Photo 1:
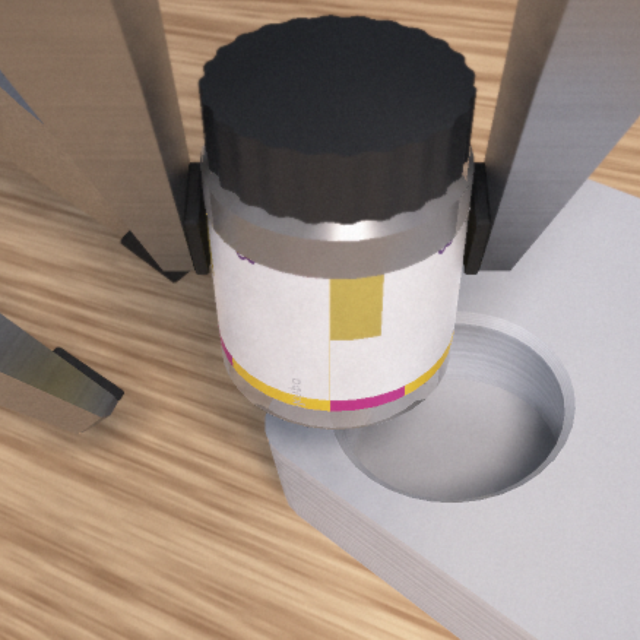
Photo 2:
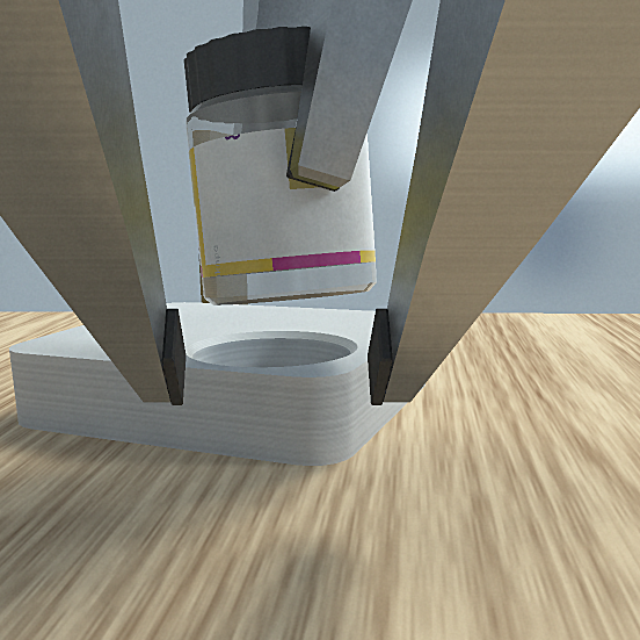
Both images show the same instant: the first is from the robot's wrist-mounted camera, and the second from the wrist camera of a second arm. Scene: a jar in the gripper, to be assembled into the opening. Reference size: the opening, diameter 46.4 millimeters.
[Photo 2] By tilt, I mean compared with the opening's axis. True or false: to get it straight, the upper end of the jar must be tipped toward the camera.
True
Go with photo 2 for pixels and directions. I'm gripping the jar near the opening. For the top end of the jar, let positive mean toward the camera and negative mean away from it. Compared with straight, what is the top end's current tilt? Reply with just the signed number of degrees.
-7
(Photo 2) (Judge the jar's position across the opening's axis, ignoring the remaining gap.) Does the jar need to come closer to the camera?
No.
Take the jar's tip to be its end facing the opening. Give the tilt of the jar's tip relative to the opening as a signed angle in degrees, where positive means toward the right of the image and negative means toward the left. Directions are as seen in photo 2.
+4°
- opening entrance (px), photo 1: [450, 397]
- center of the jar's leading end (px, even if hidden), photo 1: [336, 346]
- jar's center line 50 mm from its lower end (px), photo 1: [337, 130]
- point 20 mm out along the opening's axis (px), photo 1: [445, 332]
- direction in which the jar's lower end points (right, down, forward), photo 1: [0.00, 0.74, 0.68]
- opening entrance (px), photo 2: [271, 347]
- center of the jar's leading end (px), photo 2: [290, 297]
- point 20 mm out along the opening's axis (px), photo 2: [269, 278]
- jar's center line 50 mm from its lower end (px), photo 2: [273, 95]
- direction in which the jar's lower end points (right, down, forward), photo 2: [0.09, 0.98, 0.18]
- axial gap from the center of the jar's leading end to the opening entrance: 17 mm
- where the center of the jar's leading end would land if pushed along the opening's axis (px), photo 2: [291, 363]
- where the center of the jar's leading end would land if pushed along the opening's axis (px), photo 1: [347, 402]
